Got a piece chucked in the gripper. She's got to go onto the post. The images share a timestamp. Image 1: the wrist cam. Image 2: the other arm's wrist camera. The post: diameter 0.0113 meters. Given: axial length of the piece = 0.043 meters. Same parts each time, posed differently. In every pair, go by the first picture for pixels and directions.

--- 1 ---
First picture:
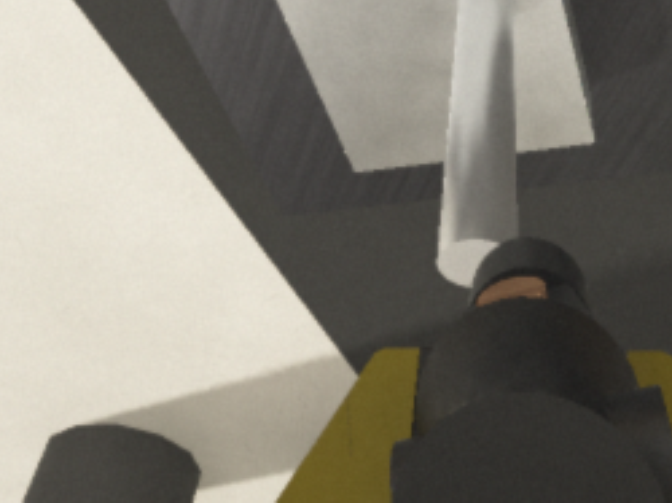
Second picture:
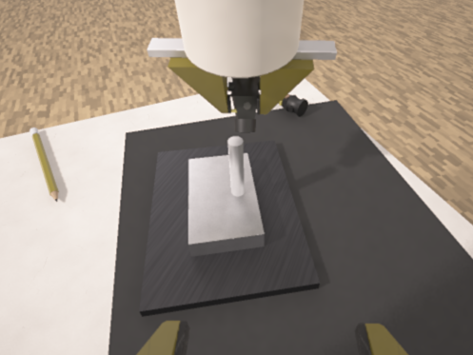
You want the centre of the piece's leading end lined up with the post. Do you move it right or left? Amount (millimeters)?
left, 7.2 mm
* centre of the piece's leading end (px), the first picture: [529, 296]
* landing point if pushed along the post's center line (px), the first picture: [528, 251]

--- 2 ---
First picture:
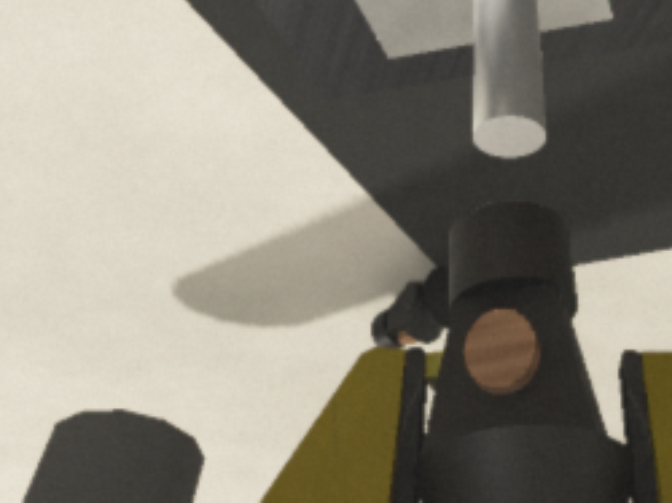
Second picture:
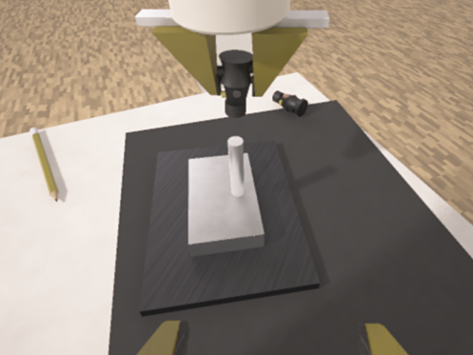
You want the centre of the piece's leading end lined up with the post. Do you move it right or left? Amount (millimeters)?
right, 0.4 mm
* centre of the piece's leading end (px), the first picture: [508, 233]
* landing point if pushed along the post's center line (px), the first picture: [506, 102]

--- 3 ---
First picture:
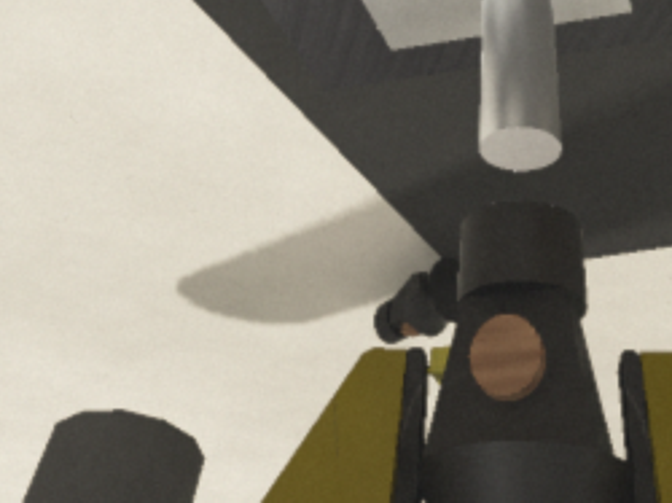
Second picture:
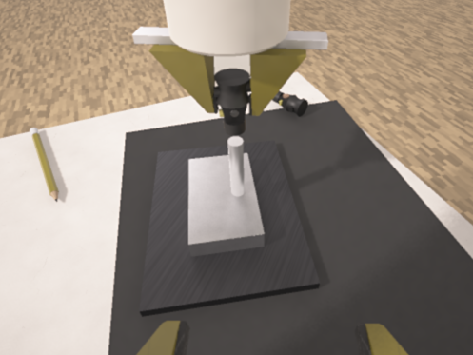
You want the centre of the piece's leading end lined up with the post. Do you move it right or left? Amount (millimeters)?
0.0 mm
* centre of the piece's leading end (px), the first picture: [521, 228]
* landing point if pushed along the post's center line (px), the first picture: [520, 149]

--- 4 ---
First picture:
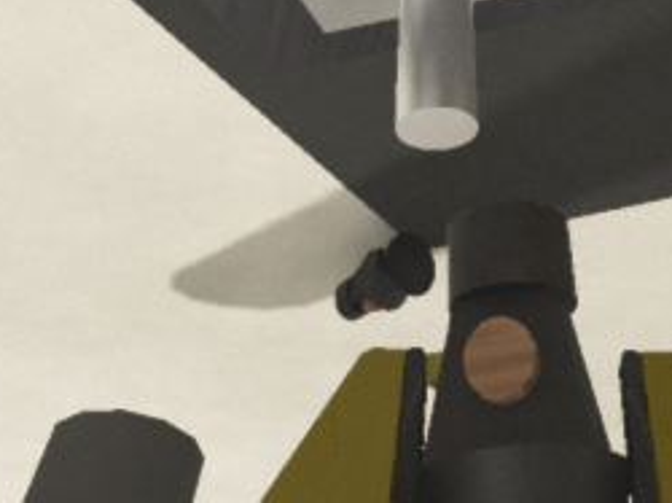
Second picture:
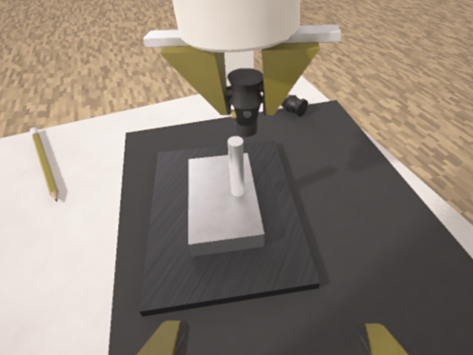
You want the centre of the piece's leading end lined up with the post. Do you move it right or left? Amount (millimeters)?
left, 8.9 mm
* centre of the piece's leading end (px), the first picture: [507, 227]
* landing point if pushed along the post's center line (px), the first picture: [501, 135]

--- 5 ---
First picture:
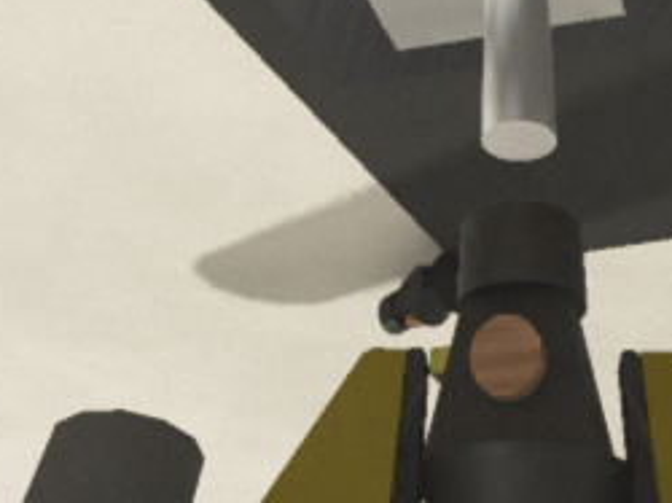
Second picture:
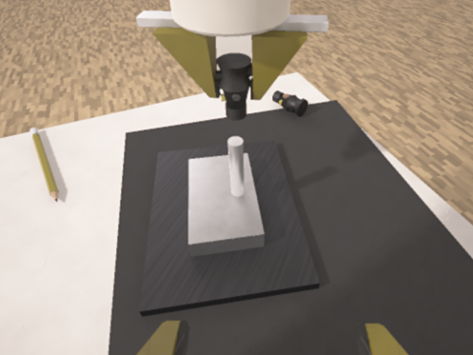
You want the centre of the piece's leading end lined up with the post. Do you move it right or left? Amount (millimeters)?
left, 0.2 mm
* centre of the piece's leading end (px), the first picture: [521, 228]
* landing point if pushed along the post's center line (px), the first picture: [519, 106]
